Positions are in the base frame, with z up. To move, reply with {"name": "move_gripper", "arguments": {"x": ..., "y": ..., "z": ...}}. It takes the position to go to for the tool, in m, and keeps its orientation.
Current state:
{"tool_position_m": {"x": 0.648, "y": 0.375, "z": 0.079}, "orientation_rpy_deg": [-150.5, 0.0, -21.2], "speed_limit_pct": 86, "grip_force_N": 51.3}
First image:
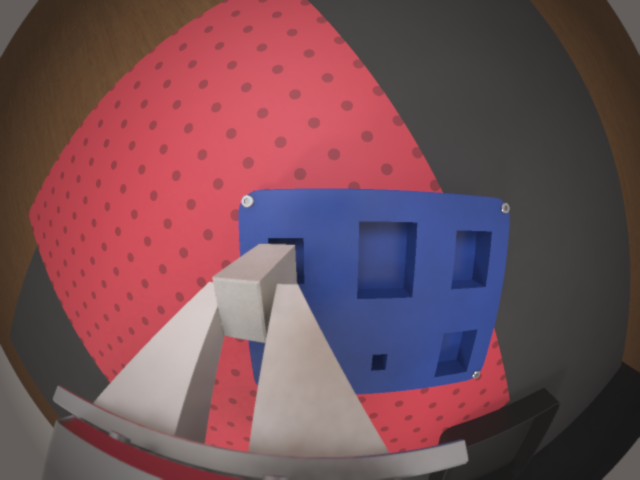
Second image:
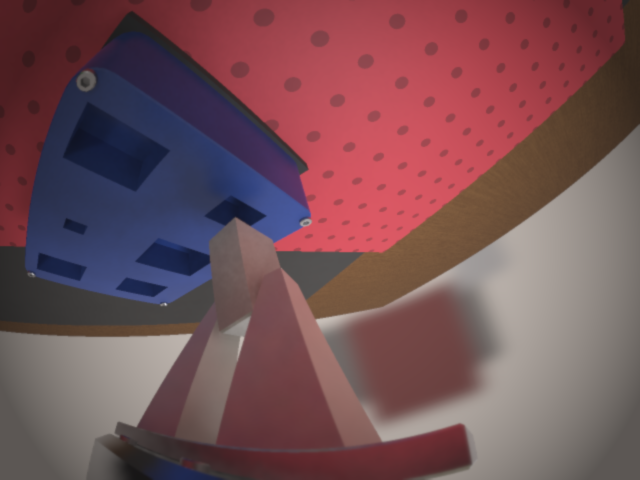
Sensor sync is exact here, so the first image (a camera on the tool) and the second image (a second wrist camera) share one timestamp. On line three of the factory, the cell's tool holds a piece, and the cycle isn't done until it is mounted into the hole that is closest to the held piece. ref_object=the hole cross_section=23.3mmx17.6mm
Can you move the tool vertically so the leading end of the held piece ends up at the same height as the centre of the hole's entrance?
{"name": "move_gripper", "arguments": {"x": 0.648, "y": 0.375, "z": 0.066}}
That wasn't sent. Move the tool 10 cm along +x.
{"name": "move_gripper", "arguments": {"x": 0.748, "y": 0.375, "z": 0.079}}
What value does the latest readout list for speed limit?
86%
